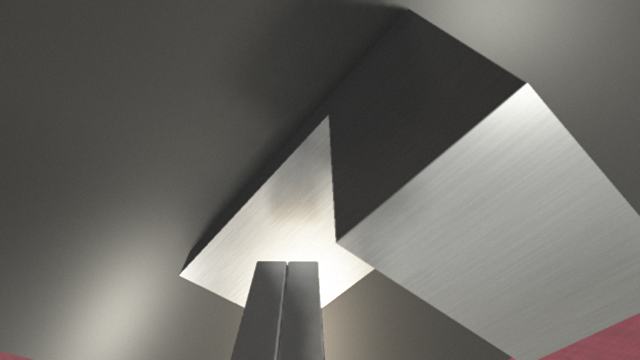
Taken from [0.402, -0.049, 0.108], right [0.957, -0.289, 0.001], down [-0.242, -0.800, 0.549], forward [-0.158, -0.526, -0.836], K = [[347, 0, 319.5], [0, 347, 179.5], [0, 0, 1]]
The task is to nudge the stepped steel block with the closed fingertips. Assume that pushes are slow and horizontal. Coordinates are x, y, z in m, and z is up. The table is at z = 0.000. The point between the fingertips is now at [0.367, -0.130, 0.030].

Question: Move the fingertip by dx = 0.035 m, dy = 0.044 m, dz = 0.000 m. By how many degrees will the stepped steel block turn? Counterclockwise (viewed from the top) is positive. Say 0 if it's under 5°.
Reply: -13

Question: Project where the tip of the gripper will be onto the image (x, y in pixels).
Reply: [362, 127]

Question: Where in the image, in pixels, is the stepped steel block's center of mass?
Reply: [390, 196]

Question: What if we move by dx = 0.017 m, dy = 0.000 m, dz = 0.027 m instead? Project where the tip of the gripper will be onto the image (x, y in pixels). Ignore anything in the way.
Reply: [343, 346]

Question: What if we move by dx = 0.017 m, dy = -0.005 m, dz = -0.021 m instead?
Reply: [339, 231]
